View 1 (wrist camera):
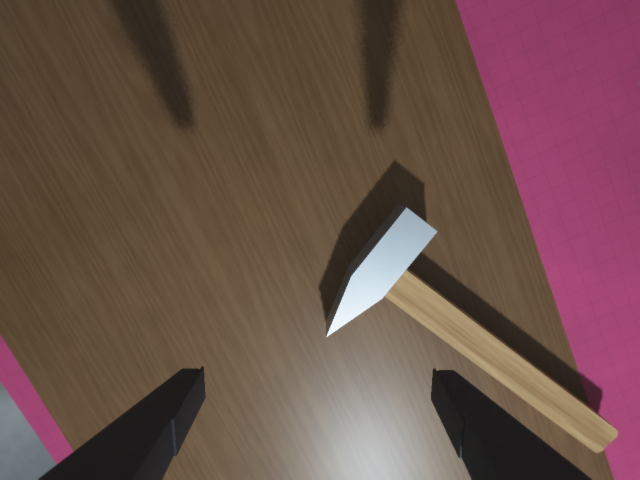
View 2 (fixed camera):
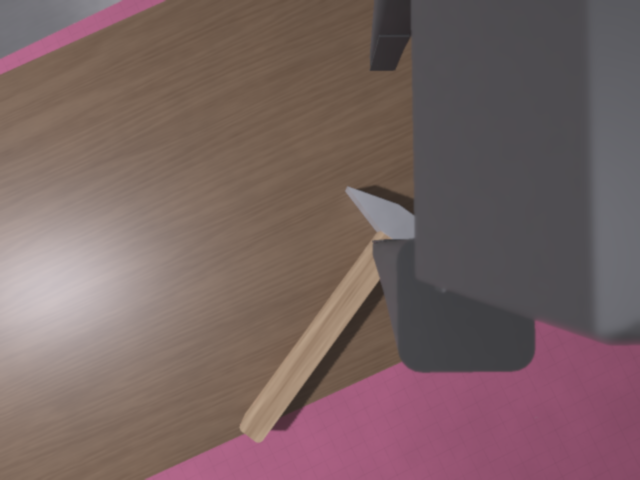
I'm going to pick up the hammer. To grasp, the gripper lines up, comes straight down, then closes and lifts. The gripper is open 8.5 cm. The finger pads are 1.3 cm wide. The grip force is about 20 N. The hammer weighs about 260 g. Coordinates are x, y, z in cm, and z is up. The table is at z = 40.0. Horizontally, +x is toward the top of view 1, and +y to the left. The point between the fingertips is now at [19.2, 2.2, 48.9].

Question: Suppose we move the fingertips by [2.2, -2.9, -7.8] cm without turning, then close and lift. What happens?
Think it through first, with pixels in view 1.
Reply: Open fingertips: [294, 270] and [445, 272]
Their height above the table: 1.1 cm
Way in: clear.
The fingers overlap it by 1.0 cm from their tips.
Width at the pads: 3.8 cm
Once gripped, the pads press on it about 35° from head-on.
Weight: about 260 g
Center of mass: [394, 275], 0.7 cm horizontally from the middle of where it's gripped
The pads can hold that.
Answer: It's held firmly, and lifts cleanly.

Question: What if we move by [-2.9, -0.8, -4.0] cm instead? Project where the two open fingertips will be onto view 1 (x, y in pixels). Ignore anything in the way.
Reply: [249, 390] and [422, 391]

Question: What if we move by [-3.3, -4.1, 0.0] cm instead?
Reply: [314, 458] and [532, 460]

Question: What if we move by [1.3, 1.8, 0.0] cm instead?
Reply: [153, 350] and [383, 352]

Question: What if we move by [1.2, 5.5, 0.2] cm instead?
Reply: [51, 354] and [284, 356]
